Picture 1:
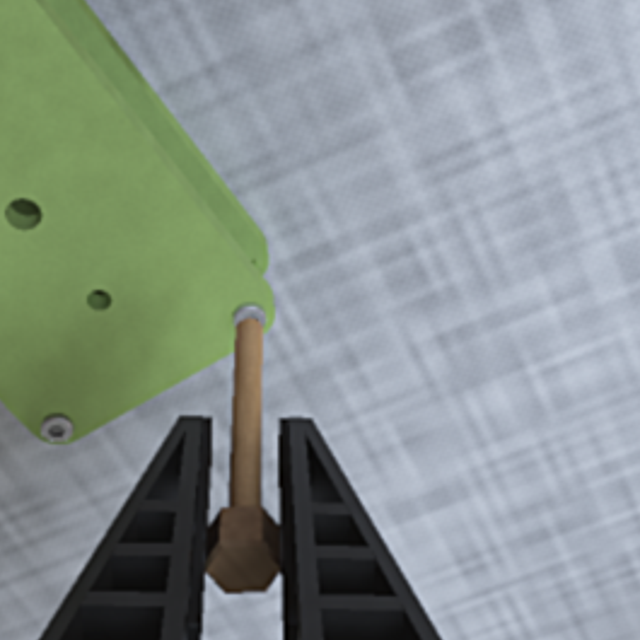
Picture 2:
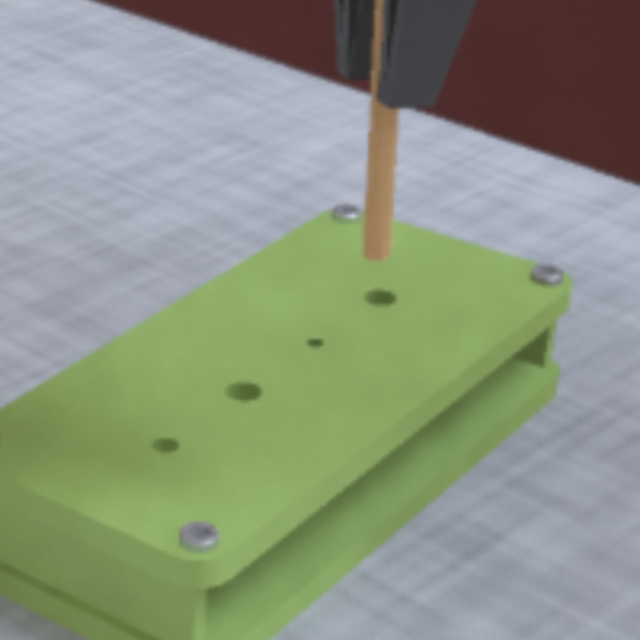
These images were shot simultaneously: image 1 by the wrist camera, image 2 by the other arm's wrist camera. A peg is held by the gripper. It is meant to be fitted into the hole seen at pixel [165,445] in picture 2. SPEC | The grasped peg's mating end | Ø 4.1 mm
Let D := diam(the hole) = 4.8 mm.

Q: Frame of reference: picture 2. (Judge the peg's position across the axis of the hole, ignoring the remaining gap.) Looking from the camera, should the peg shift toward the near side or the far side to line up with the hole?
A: Far side

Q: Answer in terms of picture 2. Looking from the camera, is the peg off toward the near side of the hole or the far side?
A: Near side

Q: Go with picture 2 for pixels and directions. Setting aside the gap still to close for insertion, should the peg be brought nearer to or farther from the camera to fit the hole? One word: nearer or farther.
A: farther

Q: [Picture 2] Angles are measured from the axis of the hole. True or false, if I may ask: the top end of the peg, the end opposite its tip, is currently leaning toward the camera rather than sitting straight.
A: False

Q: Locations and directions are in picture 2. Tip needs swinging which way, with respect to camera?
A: Away from the camera.

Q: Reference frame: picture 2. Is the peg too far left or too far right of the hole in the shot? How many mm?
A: Right, 31.9 mm

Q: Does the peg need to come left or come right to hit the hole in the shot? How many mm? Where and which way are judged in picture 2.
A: Left, 31.9 mm

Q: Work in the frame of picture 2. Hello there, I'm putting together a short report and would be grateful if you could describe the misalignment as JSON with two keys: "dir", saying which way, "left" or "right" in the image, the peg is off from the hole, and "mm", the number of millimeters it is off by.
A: {"dir": "right", "mm": 31.9}
